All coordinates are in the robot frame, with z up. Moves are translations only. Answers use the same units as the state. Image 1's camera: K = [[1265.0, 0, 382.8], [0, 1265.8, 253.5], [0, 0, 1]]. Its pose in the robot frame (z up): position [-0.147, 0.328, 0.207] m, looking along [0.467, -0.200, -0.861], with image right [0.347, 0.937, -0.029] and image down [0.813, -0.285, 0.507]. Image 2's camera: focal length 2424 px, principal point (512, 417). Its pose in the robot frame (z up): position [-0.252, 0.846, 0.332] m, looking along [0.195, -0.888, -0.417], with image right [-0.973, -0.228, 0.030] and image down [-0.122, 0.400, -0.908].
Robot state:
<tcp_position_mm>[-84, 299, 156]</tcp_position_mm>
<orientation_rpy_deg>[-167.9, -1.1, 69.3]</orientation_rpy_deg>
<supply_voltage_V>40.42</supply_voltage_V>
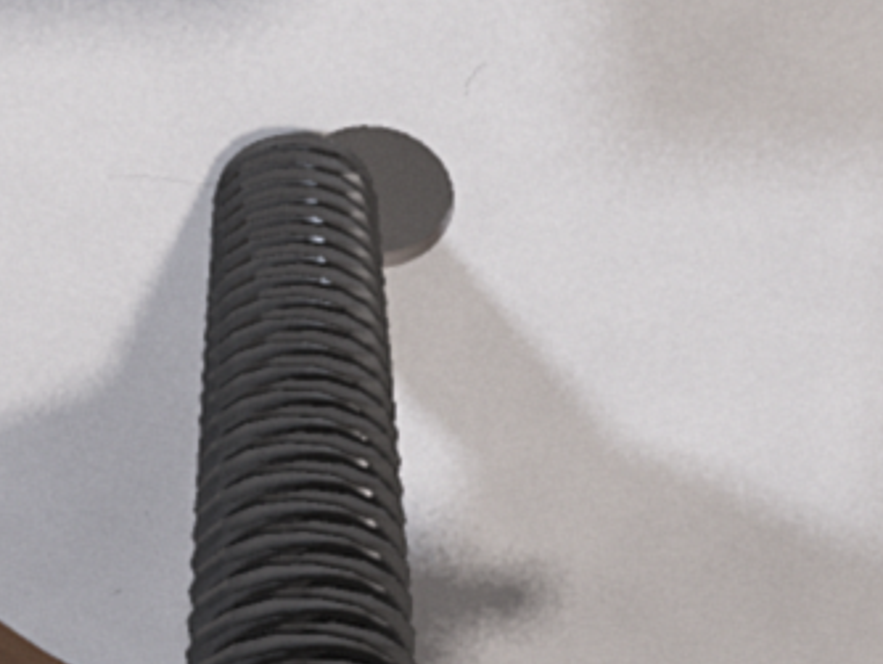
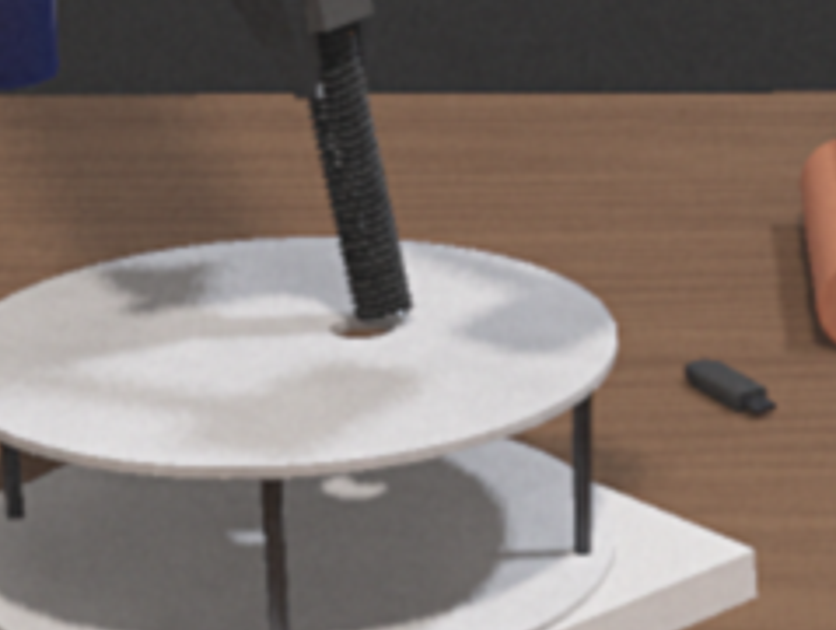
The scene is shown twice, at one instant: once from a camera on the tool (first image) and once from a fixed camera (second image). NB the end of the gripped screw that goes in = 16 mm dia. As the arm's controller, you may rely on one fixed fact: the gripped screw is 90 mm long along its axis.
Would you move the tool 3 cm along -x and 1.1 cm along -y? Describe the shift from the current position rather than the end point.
[-30, -11, 0]
